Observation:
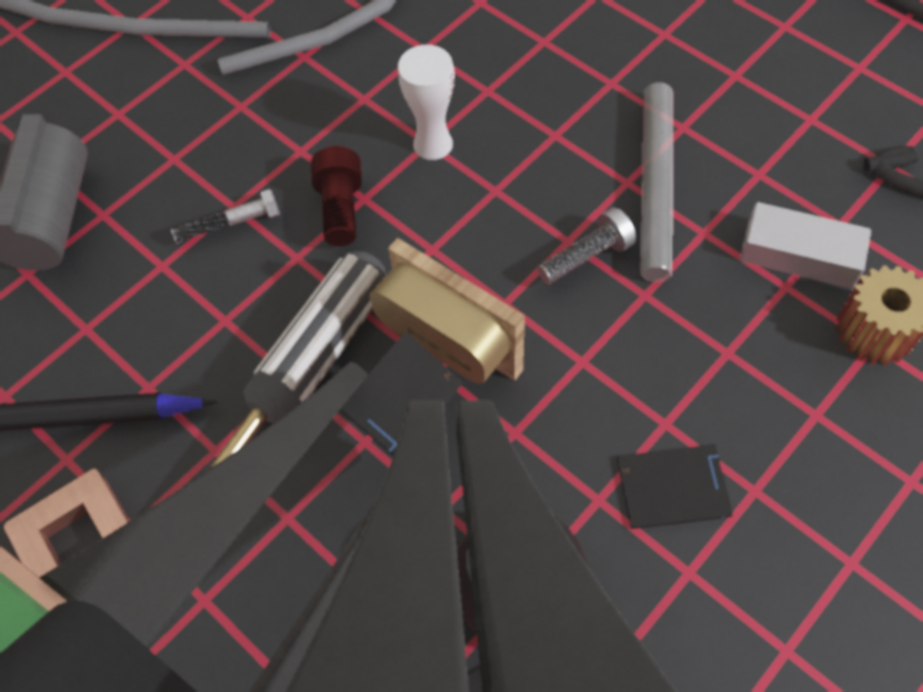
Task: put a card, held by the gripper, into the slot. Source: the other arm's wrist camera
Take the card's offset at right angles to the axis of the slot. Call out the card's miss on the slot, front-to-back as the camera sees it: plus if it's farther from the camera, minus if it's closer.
-8 mm
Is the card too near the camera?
Yes
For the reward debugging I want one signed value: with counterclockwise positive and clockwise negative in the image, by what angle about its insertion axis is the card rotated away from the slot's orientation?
-24°
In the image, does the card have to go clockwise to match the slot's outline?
No.
